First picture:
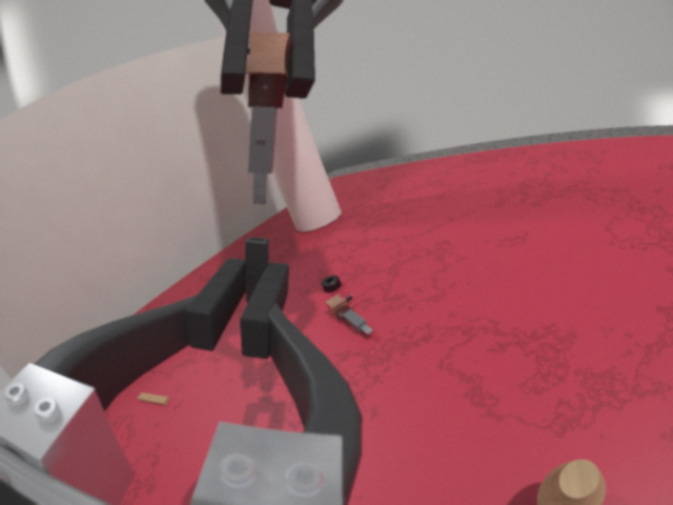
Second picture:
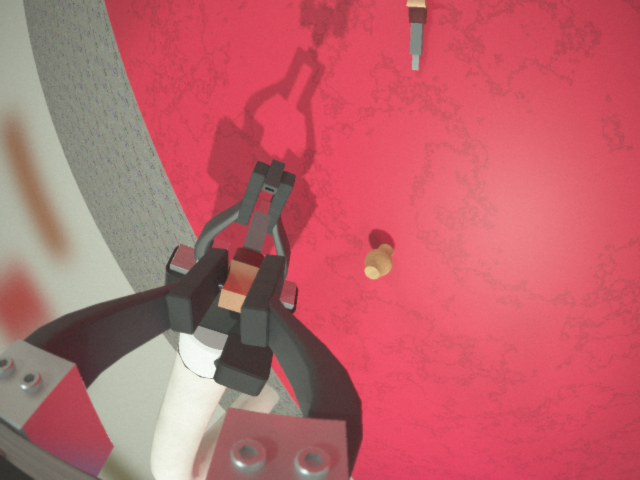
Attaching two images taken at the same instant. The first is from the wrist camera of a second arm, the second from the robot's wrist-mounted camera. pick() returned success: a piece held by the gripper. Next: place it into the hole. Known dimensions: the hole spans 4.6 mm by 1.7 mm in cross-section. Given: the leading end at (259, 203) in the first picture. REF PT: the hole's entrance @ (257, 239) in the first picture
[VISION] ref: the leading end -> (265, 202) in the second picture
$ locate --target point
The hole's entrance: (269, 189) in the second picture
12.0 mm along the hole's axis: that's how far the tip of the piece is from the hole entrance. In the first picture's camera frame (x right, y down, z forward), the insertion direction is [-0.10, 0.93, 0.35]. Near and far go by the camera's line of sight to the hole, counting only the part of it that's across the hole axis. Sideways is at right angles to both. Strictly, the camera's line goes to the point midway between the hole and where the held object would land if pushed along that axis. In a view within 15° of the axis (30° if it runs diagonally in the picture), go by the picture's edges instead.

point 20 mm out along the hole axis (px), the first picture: (259, 180)
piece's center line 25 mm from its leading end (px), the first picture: (263, 127)
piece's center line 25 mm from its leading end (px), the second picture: (254, 240)
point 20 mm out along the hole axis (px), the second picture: (261, 215)
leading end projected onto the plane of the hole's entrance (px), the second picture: (270, 187)
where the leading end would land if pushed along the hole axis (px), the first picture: (258, 238)

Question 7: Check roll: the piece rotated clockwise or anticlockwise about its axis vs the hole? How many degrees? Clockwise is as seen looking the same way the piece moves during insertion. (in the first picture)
Can't tell exactly from this view: probably between 18° clockwise and 15° anticlockwise. A closer look or another angle would help.

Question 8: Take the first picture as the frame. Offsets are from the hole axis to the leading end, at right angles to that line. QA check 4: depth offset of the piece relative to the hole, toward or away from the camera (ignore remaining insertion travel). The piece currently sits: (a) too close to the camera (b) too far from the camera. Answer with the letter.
b

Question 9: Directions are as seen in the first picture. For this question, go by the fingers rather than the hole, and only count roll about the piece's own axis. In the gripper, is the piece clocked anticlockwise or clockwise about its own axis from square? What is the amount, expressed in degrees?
Unclear from this view: probably between 20° clockwise and 13° anticlockwise. I'd look again from closer, or from another side.

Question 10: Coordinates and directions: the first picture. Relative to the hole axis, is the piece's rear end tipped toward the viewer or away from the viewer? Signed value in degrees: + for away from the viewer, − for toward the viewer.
0

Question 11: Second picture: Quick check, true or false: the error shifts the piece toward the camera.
True

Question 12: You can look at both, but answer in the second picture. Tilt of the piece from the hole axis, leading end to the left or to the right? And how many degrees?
0°
